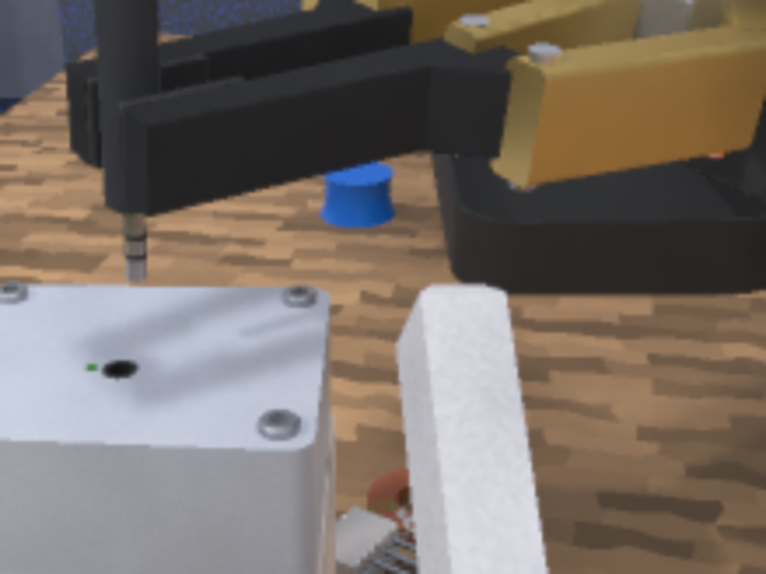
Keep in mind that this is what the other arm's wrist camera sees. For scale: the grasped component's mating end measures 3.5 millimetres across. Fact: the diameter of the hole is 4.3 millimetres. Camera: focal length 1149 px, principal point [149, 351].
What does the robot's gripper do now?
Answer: Swing the grasped component's rear end 3 degrees left and 6 degrees farther from the camera, pivoting on its tip. Shift the grasped component 4 mm left and 1 mm farther from the camera. Then slide it straight in.

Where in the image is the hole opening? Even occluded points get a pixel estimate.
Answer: [120, 369]

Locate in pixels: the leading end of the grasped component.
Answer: [136, 278]

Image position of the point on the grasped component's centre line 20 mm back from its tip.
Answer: [132, 165]

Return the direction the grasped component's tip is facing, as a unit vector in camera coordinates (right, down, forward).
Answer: [0.03, 0.83, 0.56]

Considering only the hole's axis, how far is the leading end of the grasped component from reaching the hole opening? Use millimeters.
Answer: 17 mm

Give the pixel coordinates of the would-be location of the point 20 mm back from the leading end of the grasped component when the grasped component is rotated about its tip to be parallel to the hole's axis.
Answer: [125, 160]

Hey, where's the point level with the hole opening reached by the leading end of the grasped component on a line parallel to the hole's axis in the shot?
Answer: [145, 368]

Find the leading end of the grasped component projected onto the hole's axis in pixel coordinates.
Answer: [110, 279]
